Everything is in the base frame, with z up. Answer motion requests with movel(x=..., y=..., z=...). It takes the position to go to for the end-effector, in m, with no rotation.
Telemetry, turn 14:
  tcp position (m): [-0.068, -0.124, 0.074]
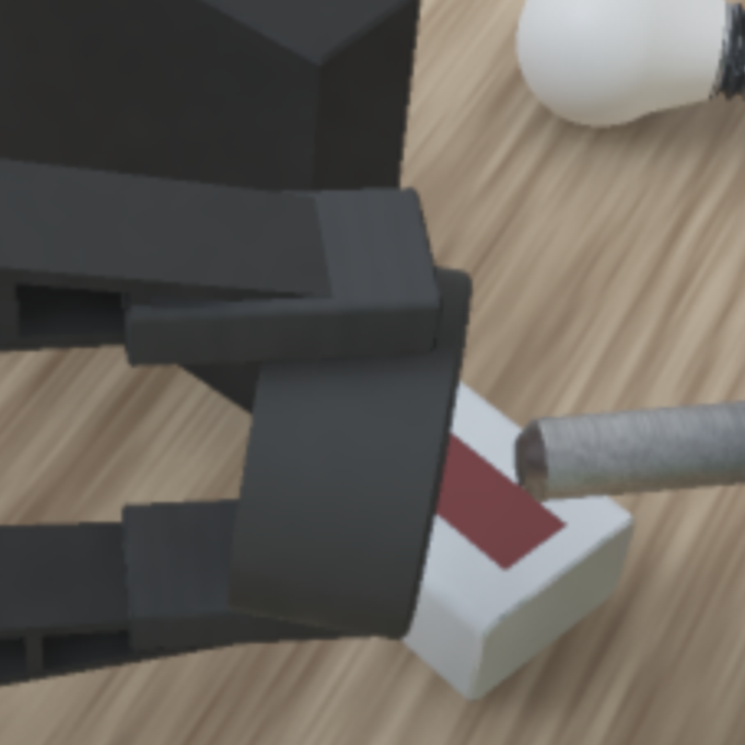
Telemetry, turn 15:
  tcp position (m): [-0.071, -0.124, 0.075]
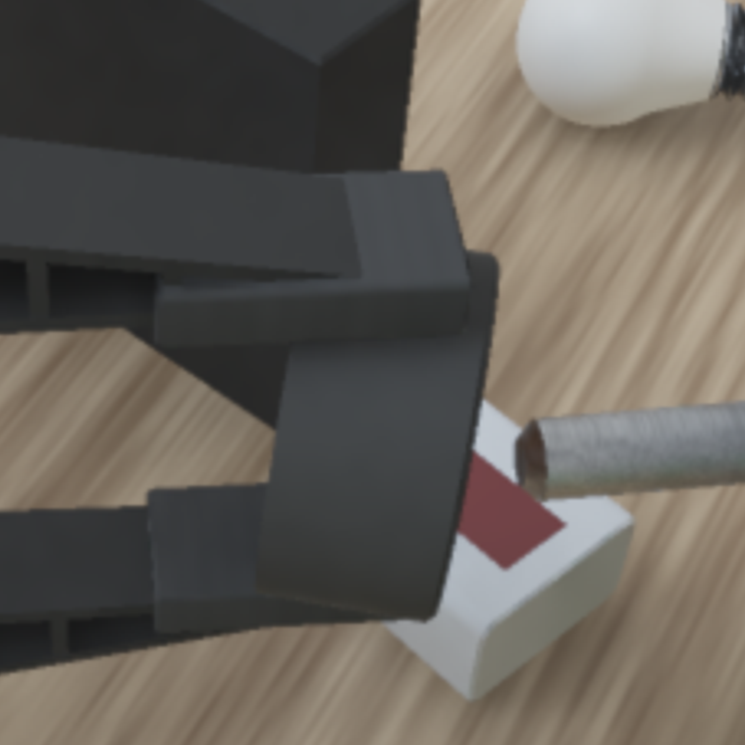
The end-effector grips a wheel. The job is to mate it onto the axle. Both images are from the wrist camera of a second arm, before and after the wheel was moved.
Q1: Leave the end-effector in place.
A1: movel(x=-0.071, y=-0.124, z=0.075)
